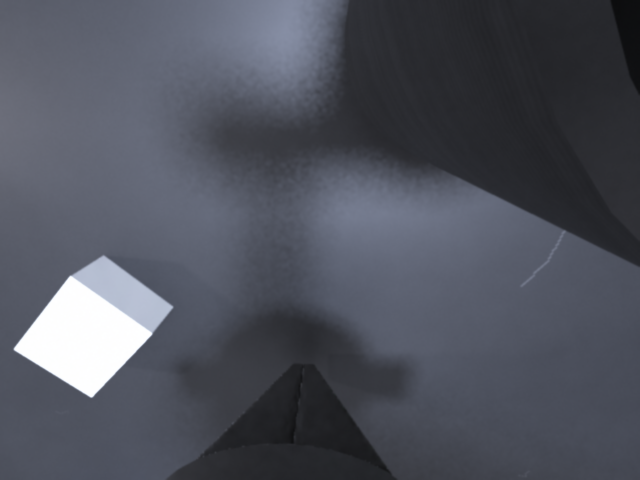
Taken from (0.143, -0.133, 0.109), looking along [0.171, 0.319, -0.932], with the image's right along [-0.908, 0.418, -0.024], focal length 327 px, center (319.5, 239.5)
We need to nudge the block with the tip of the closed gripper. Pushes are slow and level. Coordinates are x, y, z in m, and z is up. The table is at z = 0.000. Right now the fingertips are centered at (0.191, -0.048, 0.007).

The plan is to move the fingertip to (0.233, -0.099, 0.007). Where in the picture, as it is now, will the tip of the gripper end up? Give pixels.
(144, 312)

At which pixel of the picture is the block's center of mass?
(97, 327)

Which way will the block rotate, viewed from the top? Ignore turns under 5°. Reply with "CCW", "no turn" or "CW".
CCW
